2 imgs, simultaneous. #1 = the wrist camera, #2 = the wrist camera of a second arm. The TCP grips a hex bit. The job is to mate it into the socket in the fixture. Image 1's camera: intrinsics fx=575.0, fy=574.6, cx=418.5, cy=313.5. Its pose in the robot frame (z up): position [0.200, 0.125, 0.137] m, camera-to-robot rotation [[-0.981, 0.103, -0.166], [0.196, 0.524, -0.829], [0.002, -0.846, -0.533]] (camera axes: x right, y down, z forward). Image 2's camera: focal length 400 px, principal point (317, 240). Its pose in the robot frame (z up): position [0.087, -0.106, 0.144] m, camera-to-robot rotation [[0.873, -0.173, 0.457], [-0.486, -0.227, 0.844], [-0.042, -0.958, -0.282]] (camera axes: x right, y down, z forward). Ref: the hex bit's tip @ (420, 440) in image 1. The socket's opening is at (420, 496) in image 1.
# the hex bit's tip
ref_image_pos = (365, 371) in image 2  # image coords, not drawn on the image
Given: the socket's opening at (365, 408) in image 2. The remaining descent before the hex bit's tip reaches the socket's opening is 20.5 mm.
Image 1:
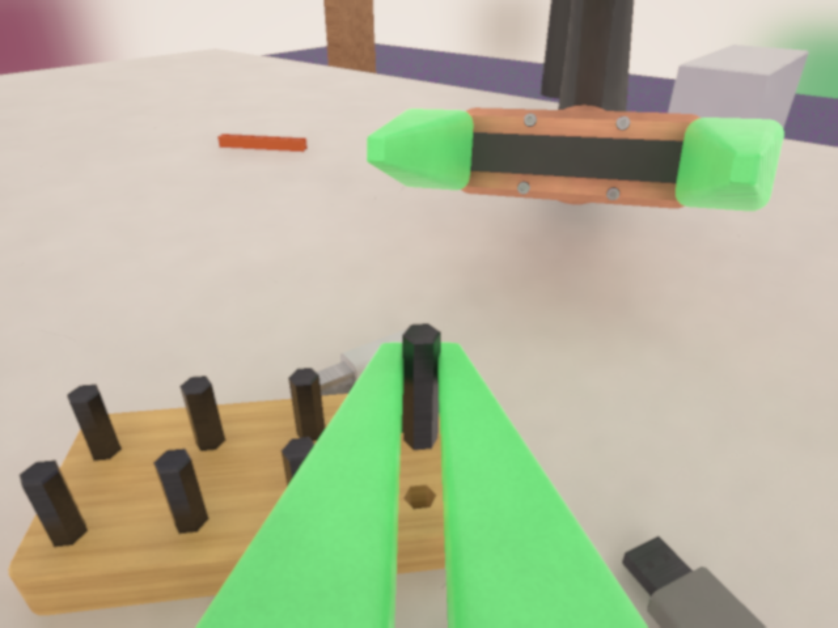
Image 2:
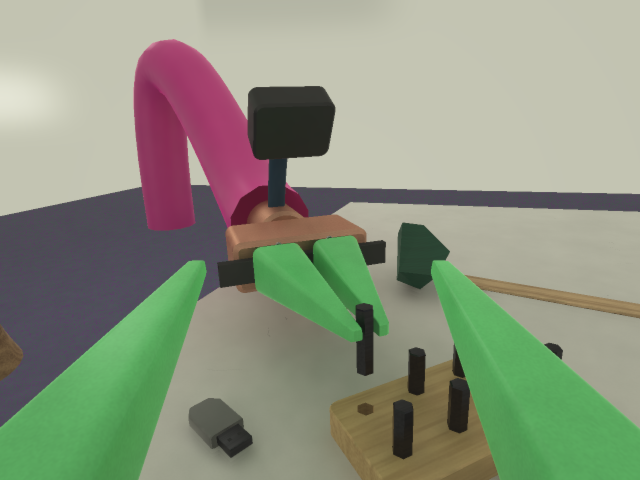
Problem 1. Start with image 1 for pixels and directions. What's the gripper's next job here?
It's lined up and straight, so guide it straight in.
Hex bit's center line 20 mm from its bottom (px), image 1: (421, 376)
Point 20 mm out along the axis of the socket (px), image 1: (420, 441)
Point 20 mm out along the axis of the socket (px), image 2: (365, 372)
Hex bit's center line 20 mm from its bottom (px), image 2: (364, 331)
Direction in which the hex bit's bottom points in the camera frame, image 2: [0.05, 0.96, 0.28]
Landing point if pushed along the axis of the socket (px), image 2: (365, 409)
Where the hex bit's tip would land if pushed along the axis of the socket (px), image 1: (420, 496)
